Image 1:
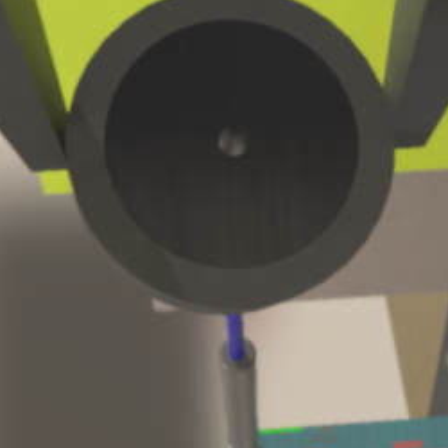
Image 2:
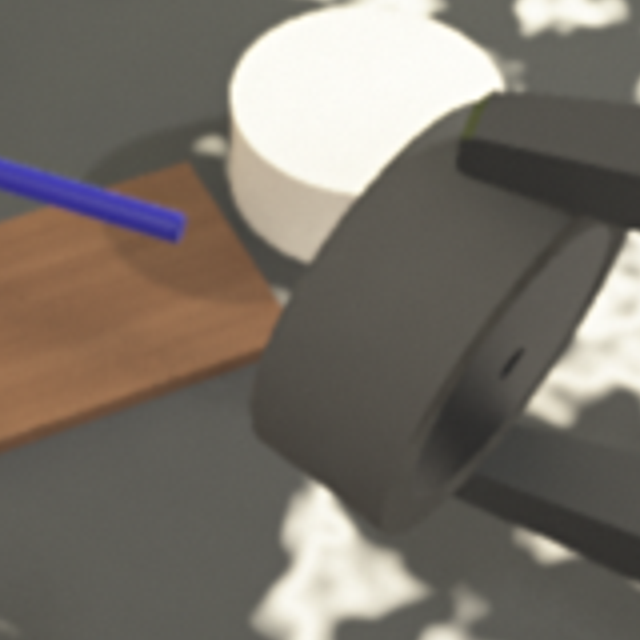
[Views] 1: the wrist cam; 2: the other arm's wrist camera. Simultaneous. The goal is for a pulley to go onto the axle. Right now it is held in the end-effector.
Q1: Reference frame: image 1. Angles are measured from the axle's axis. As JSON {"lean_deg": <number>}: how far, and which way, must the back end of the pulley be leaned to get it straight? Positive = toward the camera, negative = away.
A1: {"lean_deg": -18}
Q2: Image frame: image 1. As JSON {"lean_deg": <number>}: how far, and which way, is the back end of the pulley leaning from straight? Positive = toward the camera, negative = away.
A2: {"lean_deg": 18}
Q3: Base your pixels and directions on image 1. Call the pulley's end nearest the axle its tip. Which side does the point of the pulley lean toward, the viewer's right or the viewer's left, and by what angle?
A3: The viewer's left, 6°
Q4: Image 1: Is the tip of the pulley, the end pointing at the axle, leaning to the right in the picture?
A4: No
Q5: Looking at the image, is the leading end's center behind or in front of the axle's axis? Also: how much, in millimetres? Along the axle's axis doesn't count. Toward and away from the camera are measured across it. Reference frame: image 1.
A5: behind, 2.2 mm
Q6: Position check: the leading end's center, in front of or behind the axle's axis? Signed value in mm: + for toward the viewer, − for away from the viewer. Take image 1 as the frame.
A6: -2.2
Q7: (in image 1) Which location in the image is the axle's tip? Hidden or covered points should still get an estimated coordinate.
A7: (228, 240)
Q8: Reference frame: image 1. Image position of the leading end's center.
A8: (222, 166)
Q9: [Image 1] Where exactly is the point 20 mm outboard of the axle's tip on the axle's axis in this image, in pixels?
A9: (224, 182)
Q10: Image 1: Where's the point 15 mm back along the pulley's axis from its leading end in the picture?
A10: (232, 143)
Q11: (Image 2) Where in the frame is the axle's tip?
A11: (180, 229)
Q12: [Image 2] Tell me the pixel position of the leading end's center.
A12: (376, 270)
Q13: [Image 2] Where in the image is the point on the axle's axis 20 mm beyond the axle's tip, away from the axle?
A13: (363, 284)
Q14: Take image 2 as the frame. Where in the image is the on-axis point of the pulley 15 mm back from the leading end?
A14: (498, 354)
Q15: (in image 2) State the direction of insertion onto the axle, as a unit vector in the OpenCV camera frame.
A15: [-0.91, -0.28, 0.32]
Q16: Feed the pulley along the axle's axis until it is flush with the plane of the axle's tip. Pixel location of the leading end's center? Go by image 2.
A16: (188, 213)
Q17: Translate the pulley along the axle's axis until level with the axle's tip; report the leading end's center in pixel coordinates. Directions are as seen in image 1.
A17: (226, 228)
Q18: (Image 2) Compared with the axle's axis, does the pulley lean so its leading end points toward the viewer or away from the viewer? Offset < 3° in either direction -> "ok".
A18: away
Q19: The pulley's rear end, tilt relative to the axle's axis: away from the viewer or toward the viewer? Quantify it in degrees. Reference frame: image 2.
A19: toward, 7°
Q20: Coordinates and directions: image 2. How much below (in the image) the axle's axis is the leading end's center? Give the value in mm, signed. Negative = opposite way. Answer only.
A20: -1.8
